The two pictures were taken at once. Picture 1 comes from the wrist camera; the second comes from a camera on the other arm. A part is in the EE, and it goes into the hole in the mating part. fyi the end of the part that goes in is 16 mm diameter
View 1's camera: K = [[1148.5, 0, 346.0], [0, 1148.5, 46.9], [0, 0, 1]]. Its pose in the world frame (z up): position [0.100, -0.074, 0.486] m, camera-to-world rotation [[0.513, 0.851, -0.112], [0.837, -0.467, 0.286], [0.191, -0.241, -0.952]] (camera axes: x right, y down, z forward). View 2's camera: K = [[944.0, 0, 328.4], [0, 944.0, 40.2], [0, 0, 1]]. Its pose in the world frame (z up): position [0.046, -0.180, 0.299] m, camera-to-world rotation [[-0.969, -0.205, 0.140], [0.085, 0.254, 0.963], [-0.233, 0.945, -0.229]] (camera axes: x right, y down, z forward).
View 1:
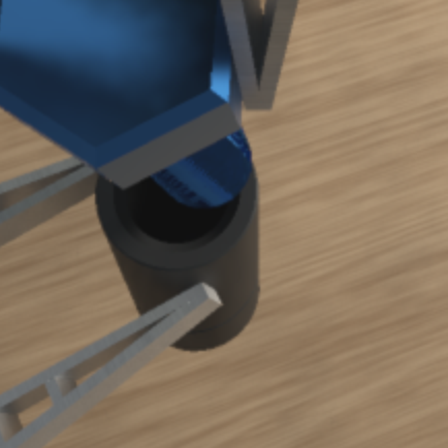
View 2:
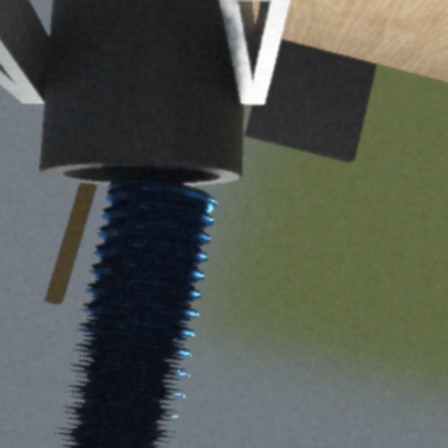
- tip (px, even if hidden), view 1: (206, 162)
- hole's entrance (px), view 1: (177, 190)
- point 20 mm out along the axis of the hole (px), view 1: (168, 147)
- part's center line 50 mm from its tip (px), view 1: (156, 92)
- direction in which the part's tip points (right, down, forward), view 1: [0.01, 0.27, 0.96]
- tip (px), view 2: (163, 191)
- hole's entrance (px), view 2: (142, 175)
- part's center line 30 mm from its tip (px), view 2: (119, 417)
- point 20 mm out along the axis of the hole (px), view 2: (135, 329)
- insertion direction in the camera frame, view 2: [0.00, -0.97, 0.26]
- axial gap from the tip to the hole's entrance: 2 mm
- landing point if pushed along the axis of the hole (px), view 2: (163, 181)
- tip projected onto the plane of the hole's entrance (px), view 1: (207, 165)
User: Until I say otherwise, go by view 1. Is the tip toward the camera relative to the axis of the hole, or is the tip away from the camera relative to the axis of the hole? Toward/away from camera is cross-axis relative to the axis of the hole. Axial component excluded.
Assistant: away
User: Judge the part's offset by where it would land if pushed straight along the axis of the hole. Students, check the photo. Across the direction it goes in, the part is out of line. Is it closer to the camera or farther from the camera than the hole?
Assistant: Farther
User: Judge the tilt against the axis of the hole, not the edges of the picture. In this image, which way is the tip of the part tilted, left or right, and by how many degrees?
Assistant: Right, 6 degrees
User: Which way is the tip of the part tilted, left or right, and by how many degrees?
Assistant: Right, 6 degrees
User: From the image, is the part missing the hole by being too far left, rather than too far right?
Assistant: No
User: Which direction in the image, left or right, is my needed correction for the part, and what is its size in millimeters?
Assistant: Left, 6 mm
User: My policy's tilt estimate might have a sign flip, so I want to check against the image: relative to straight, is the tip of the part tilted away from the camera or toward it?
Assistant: The tip is tilted away from the camera.
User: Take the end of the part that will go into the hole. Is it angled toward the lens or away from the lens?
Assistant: Away from the lens
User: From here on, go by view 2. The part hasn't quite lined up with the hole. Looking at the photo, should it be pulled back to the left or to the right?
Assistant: It should be pulled back to the left.
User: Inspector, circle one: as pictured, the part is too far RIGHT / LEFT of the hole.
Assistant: Right
